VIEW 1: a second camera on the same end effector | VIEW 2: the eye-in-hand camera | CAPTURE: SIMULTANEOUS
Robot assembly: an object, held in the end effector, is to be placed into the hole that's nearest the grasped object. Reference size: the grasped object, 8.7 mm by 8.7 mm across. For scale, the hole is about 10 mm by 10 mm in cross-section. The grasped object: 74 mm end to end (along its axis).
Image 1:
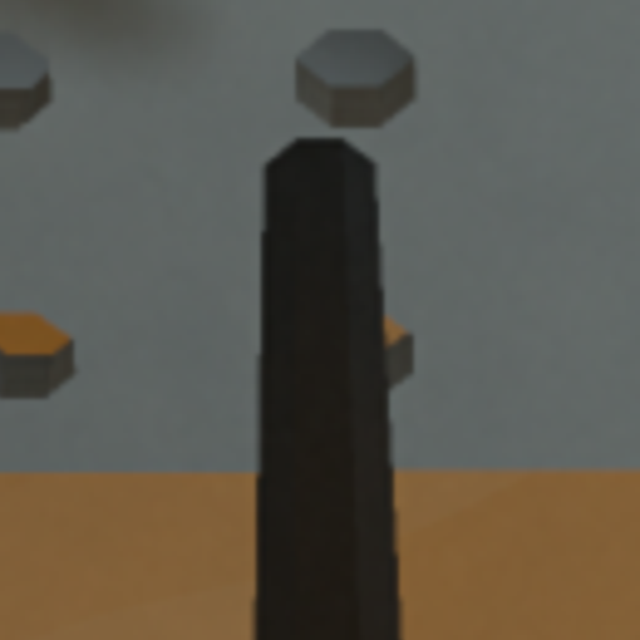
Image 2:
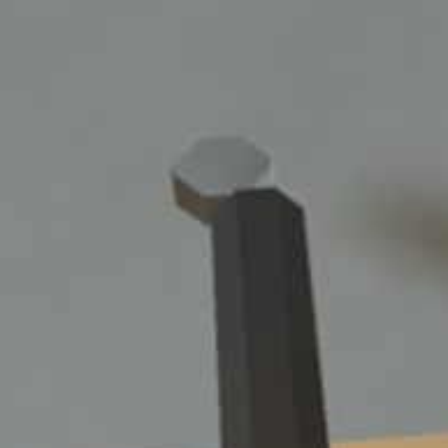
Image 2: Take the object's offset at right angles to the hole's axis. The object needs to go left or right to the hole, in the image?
Left
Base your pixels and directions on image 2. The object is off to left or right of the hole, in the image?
Right
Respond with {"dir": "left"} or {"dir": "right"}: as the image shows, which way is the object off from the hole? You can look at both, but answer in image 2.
{"dir": "right"}
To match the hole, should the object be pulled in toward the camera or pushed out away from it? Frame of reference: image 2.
Pushed out
